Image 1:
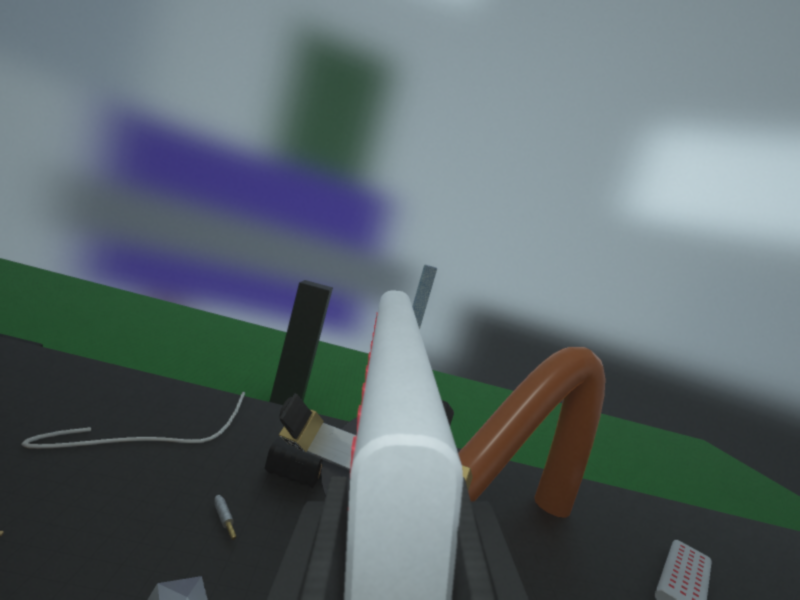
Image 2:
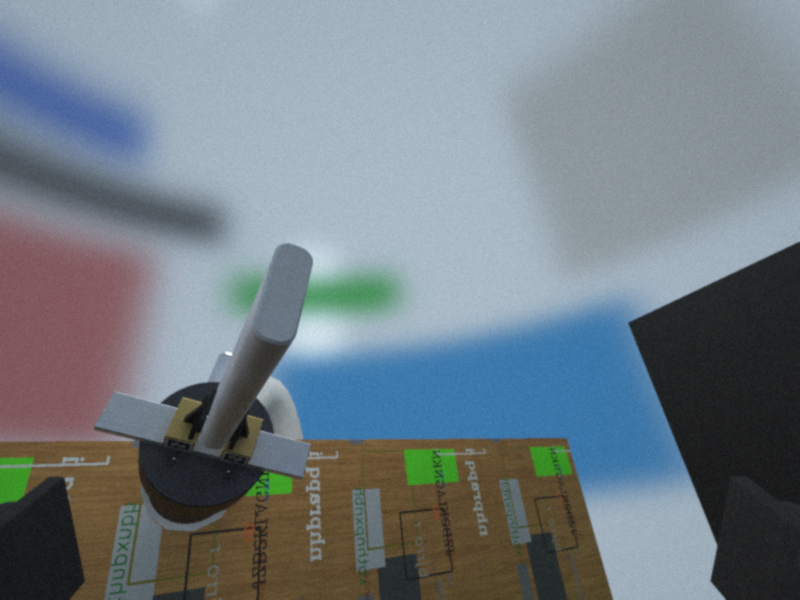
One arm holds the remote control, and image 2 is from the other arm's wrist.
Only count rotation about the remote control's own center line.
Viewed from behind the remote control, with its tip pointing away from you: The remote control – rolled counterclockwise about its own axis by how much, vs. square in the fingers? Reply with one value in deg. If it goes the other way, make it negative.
-4
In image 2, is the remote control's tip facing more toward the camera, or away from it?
toward
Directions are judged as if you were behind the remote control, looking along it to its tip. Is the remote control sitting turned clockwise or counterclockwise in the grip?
clockwise
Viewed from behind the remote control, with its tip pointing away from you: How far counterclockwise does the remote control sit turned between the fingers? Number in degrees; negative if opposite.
-4
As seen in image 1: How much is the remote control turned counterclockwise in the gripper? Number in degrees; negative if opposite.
-4
